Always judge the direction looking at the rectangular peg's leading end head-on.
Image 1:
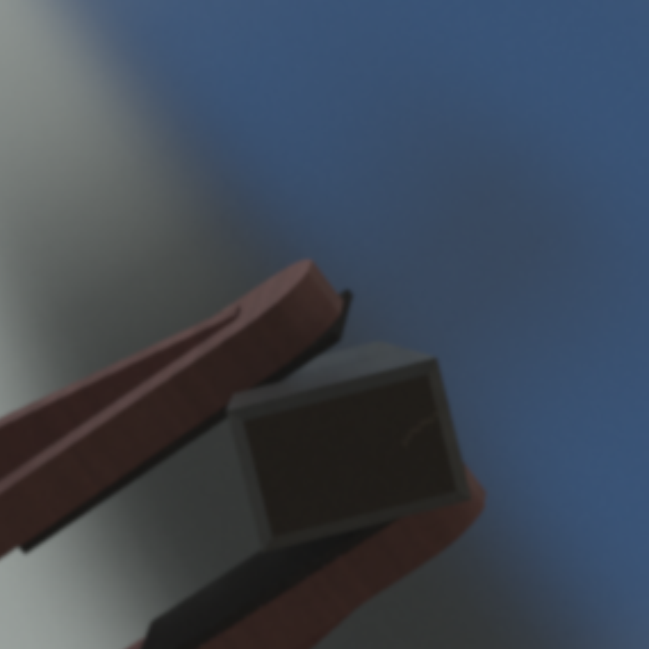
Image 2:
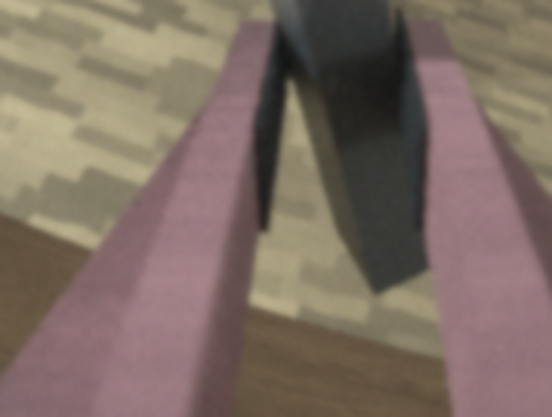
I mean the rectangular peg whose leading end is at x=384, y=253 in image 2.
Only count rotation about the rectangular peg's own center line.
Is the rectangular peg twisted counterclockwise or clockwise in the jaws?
clockwise
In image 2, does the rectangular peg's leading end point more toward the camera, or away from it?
away
